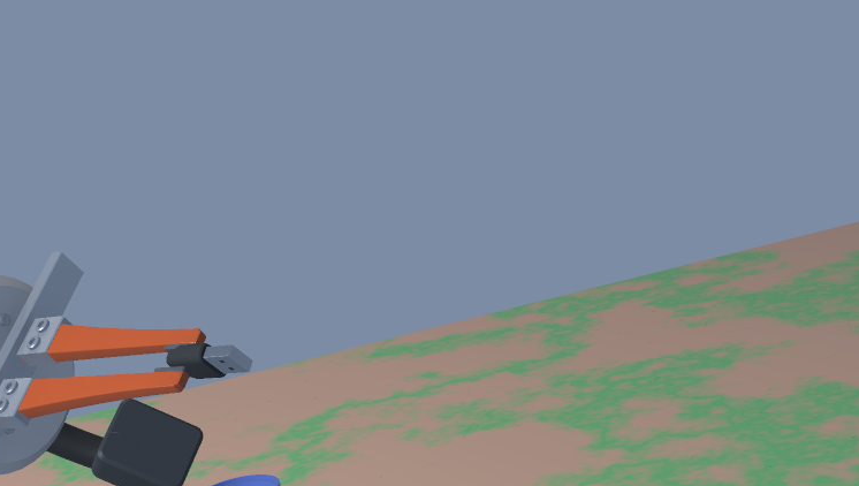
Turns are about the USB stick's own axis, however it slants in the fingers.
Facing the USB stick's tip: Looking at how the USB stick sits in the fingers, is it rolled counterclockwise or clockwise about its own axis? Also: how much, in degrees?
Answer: counterclockwise, 6°

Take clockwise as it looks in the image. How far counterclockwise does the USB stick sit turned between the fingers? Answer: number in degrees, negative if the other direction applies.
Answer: 6
